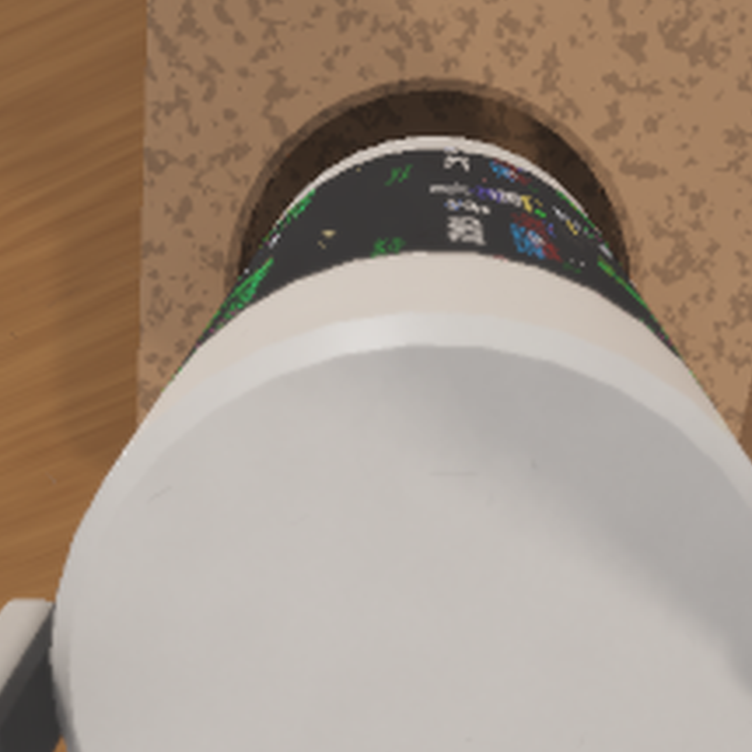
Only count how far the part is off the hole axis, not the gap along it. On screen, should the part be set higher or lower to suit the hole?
higher
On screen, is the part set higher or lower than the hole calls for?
lower
